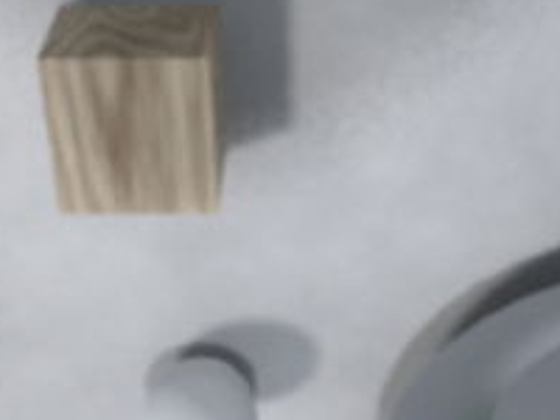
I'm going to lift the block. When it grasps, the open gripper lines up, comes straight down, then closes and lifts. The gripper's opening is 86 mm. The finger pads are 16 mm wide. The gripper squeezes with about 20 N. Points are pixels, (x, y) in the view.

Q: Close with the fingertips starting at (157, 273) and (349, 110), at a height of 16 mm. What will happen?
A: A finger catches its edge, and pushes it aside.
